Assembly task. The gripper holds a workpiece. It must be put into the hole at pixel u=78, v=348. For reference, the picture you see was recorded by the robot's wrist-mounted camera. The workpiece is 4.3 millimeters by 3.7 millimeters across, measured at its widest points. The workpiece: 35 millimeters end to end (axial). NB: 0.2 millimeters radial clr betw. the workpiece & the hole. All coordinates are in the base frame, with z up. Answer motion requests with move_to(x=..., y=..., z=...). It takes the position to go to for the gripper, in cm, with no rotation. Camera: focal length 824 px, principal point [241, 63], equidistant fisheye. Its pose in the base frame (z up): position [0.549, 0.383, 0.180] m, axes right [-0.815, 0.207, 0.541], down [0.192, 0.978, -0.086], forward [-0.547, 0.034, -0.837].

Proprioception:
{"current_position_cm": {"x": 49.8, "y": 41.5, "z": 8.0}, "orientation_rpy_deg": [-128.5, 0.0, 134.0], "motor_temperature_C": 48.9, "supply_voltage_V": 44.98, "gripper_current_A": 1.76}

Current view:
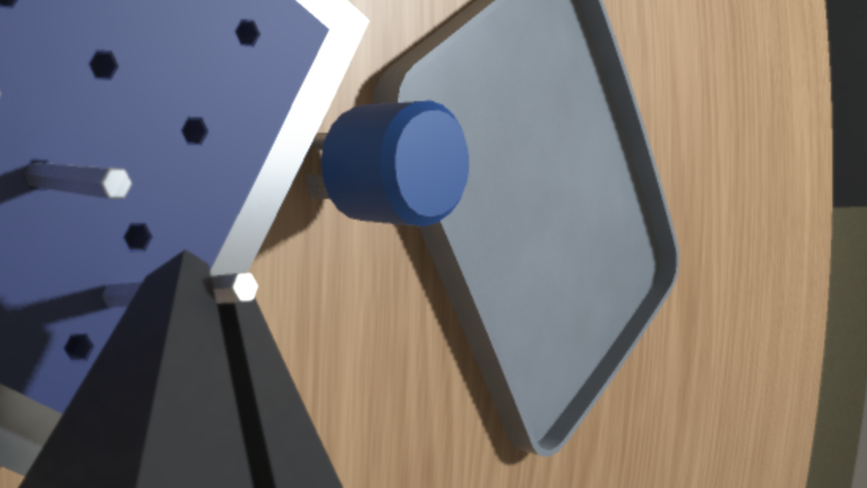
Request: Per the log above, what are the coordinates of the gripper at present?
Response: {"x": 49.8, "y": 41.5, "z": 8.0}
